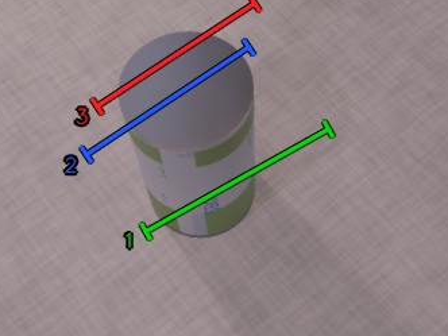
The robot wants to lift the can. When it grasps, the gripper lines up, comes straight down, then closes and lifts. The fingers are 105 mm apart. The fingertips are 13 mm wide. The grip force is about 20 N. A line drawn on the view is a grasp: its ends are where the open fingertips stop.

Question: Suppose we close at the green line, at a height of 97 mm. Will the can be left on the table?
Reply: Yes.
